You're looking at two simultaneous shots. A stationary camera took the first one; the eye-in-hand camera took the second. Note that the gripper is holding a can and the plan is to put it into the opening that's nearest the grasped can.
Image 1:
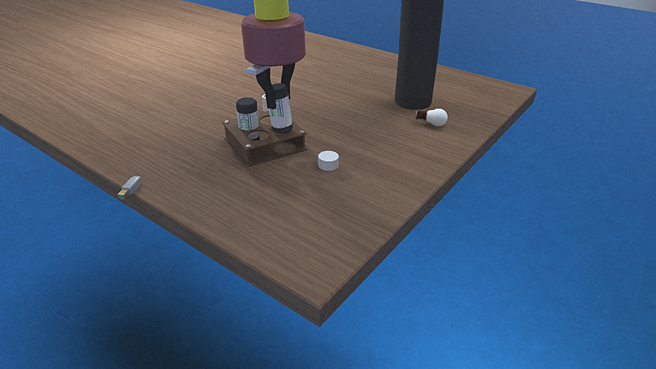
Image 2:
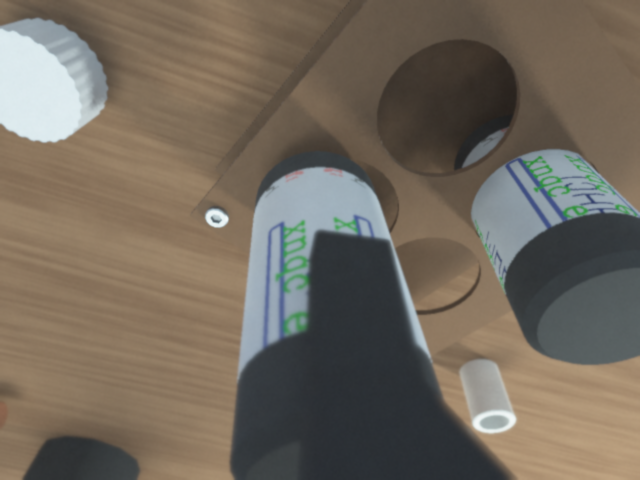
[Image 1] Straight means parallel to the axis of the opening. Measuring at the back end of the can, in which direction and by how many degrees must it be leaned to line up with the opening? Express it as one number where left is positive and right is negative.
-6°
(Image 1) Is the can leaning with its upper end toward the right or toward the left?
Its upper end is leaning toward the left.
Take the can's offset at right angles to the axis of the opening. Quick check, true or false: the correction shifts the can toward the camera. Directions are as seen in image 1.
False
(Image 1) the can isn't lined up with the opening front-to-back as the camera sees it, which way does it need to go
back, away from the camera
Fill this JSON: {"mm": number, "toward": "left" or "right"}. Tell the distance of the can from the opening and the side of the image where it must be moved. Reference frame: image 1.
{"mm": 3.7, "toward": "left"}
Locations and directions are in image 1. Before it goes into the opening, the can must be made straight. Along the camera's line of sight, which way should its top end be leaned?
Toward the camera
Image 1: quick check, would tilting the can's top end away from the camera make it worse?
yes
